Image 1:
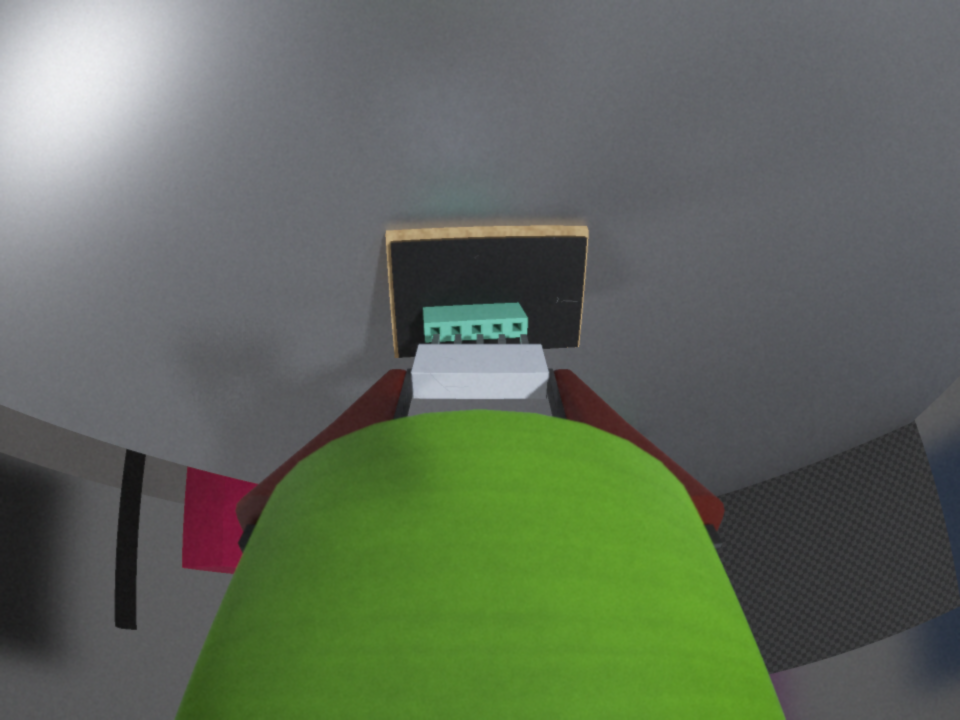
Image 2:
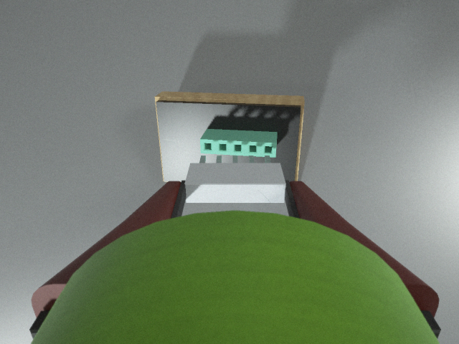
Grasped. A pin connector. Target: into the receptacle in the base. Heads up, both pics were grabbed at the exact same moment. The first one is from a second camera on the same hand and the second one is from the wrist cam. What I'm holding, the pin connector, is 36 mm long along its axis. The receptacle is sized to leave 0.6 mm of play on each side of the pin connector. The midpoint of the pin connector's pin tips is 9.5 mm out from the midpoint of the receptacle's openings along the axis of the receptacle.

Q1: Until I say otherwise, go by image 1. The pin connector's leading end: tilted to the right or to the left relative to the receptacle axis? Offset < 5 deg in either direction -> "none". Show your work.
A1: Leading end at (480, 337)
30 mm back along its center line: (480, 376)
If it were straight, that would be at (493, 376)
The difference has a component of 12.3 px to the left
At about 3.2 px/mm, that's 12.3 / 3.2 = 3.8 mm
Its back end leans asin(3.8 / 30) = 7° that way, so its leading end points to the right
Answer: Right
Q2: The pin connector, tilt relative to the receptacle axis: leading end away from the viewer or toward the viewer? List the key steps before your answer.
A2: If it were straight, the pin connector would be seen about 26° from end-on
It's seen about 24° from end-on
Its back end leans 26 - 24 = 2° toward the viewer, so its leading end points away from the viewer
Answer: Away
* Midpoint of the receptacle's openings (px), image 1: (476, 329)
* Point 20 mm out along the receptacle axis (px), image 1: (484, 352)
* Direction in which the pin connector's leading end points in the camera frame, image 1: [0.00, -0.45, 0.89]
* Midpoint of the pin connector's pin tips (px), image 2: (235, 157)
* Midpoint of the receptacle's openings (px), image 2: (237, 148)
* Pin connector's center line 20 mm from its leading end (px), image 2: (235, 175)
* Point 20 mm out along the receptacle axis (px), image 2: (232, 163)
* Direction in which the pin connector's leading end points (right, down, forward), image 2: [0.00, -0.45, 0.89]
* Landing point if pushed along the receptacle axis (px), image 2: (237, 150)
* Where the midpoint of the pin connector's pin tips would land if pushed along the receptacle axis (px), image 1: (476, 327)
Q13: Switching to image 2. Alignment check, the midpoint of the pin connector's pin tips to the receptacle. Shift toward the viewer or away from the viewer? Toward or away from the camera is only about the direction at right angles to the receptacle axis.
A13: Toward
